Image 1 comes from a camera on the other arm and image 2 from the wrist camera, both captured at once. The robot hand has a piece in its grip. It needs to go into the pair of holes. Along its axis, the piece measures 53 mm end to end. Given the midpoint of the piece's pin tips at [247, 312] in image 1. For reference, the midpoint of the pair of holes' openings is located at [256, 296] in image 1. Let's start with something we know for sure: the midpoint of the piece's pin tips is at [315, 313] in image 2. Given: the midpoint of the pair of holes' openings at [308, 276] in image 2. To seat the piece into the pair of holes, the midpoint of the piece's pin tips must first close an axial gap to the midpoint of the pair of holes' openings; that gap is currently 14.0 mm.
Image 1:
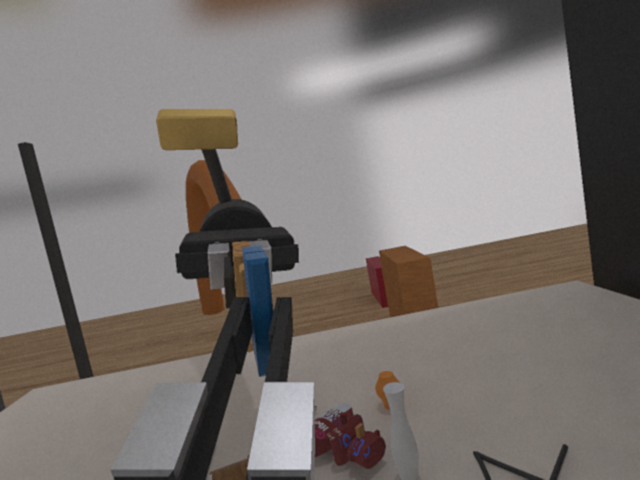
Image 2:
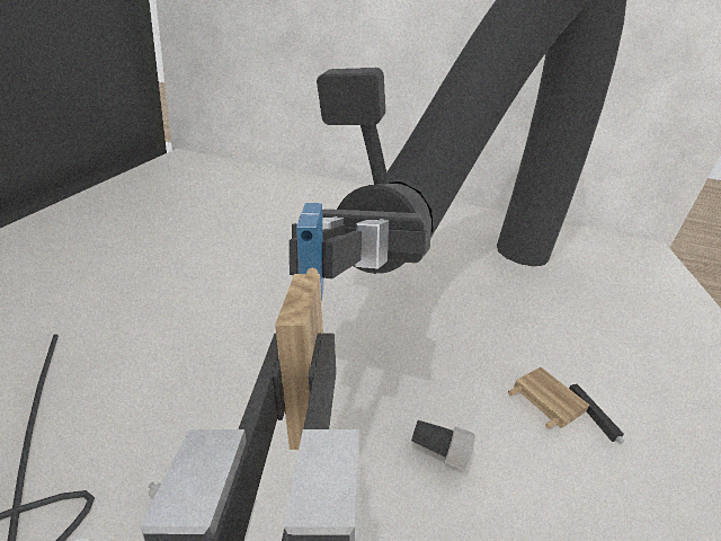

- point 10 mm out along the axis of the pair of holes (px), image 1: [254, 291]
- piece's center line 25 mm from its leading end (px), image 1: [245, 296]
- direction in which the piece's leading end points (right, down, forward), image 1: [0.25, 0.18, -0.95]
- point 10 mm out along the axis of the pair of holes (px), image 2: [305, 286]
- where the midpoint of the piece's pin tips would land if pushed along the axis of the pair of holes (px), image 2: [318, 297]
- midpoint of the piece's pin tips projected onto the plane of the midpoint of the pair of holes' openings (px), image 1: [249, 321]

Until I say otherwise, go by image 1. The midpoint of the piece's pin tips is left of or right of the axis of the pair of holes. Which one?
left

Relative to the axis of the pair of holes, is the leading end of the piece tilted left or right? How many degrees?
2 degrees left

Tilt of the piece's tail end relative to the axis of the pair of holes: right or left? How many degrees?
2 degrees right

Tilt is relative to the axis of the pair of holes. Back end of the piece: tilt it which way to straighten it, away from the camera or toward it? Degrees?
Away from the camera, 3°

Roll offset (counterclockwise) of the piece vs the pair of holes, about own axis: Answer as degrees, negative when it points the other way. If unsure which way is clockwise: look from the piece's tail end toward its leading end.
2

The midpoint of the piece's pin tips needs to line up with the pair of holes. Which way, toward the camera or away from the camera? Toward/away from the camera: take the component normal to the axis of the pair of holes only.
toward

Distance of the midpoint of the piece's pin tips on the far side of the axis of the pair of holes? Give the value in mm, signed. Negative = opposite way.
11

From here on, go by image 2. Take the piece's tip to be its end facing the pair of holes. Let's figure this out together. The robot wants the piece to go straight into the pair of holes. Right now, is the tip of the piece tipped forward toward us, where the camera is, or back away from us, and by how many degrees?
Back away from us, 3 degrees.

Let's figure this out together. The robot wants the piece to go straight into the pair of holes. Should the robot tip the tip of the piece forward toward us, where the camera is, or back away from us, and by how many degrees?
Forward toward us, 3 degrees.
